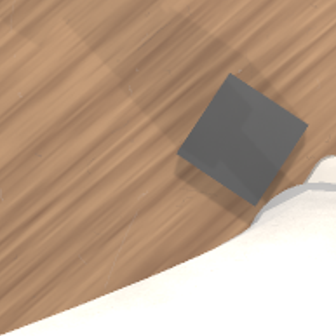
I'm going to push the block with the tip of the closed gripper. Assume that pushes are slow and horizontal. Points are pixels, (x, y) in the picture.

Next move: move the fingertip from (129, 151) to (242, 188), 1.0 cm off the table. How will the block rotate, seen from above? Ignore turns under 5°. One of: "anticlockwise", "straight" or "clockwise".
anticlockwise
